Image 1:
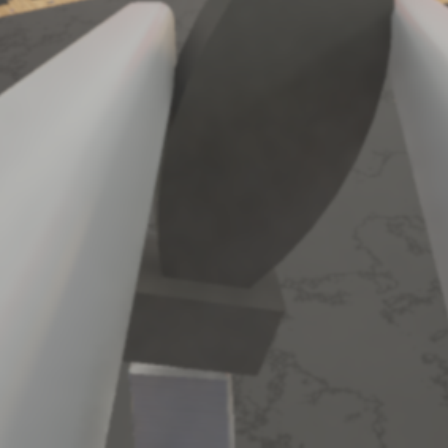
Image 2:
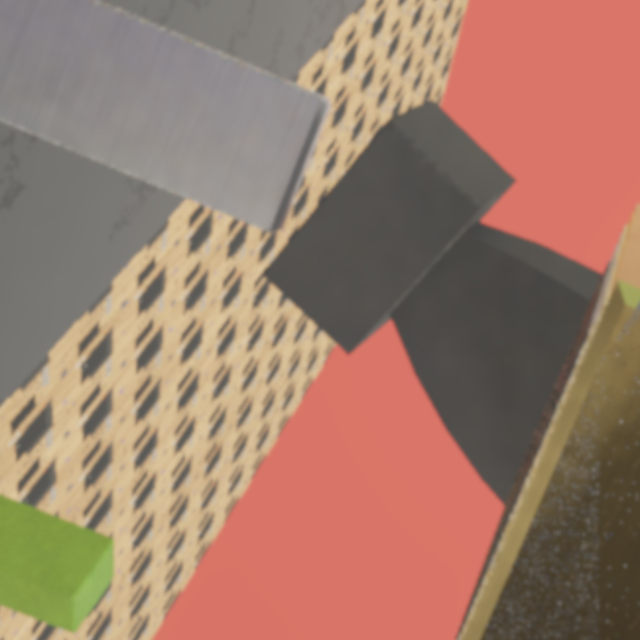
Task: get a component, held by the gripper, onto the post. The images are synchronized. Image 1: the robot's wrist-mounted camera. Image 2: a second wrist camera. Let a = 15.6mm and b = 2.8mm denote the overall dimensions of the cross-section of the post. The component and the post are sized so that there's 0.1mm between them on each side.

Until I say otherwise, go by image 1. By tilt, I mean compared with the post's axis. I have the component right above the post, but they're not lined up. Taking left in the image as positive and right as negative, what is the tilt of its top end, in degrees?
-20°
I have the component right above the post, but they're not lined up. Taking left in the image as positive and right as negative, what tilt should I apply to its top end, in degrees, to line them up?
20°
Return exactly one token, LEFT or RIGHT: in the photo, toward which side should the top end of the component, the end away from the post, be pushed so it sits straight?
LEFT
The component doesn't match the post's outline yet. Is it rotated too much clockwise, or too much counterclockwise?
It's rotated too much counterclockwise.
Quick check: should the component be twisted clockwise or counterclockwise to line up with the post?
clockwise
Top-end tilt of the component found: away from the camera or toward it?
The top end is tilted 6° toward the camera.
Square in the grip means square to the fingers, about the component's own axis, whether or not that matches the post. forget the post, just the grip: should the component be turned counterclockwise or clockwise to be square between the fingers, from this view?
clockwise
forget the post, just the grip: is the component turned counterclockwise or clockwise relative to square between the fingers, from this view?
counterclockwise
